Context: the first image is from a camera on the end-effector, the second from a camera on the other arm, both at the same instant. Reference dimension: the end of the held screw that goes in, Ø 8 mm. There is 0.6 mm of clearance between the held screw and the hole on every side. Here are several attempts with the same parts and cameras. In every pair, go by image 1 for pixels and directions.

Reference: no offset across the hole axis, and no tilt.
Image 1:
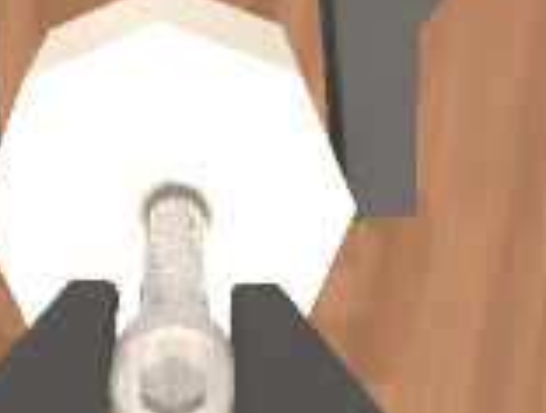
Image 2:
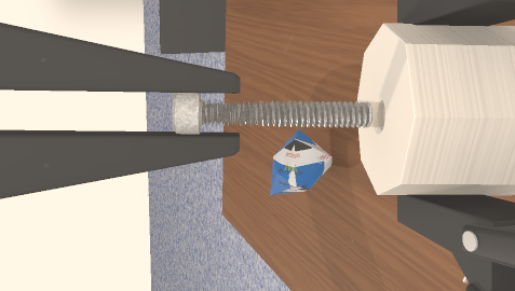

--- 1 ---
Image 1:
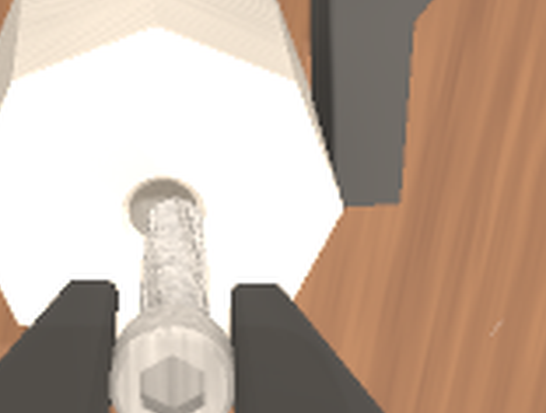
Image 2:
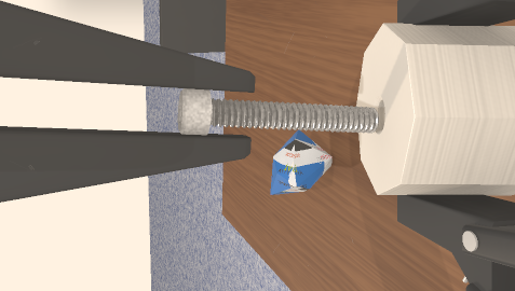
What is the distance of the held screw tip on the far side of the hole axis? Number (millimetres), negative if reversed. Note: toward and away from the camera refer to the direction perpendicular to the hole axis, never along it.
0.8

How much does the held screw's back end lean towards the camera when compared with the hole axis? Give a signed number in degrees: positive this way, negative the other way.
13

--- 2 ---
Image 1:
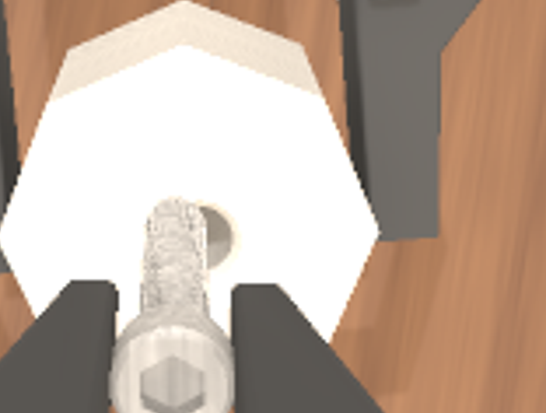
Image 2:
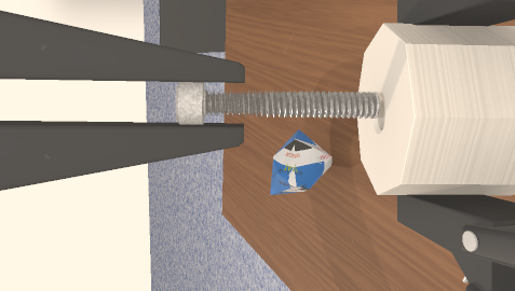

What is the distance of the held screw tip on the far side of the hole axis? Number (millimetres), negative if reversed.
-2.8

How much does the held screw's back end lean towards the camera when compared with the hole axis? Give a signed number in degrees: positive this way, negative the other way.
0

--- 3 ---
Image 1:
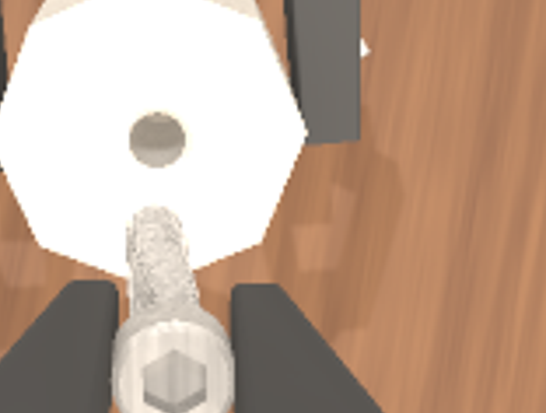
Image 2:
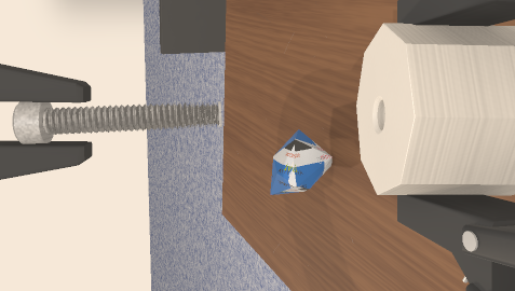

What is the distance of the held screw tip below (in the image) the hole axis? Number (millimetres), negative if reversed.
1.4

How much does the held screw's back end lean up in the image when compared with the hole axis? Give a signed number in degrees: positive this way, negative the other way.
2

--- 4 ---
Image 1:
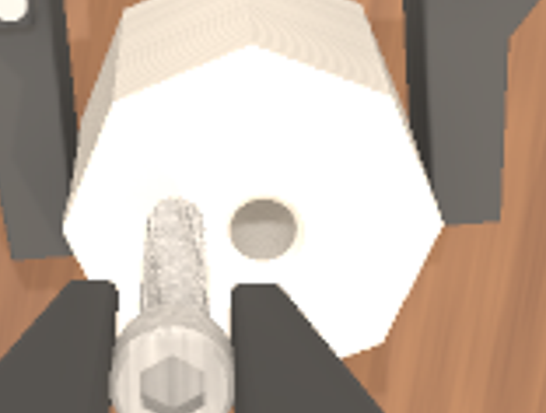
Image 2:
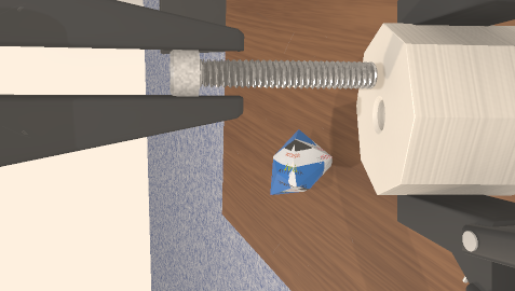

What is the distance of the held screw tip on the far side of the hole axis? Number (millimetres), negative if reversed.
-3.3

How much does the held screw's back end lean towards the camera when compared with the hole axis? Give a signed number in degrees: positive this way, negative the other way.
9
